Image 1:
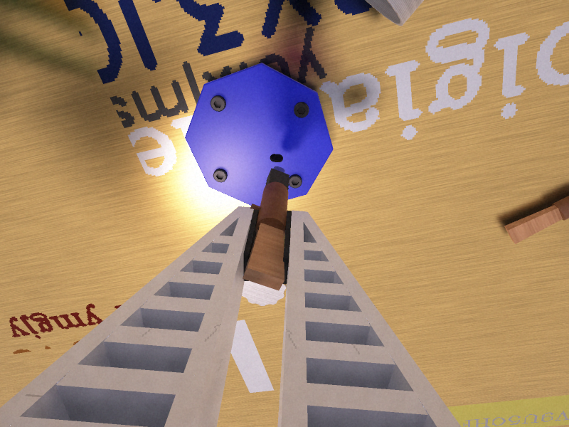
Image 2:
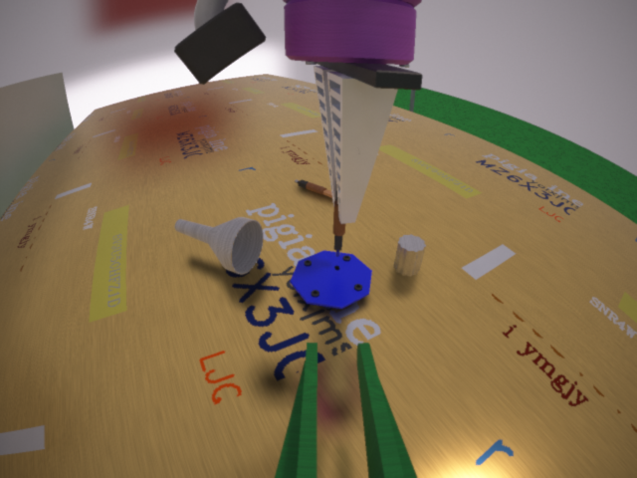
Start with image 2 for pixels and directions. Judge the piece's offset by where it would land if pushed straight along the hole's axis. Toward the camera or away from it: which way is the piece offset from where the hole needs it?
Away
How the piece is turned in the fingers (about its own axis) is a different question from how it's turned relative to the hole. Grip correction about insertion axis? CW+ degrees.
-18°
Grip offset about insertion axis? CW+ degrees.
+18°
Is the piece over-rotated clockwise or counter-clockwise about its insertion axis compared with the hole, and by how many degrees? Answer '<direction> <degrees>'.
clockwise 18
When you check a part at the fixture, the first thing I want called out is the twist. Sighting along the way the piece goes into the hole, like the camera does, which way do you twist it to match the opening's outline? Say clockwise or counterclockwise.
counterclockwise
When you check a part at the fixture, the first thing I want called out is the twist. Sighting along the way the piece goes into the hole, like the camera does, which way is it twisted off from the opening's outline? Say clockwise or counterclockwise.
clockwise
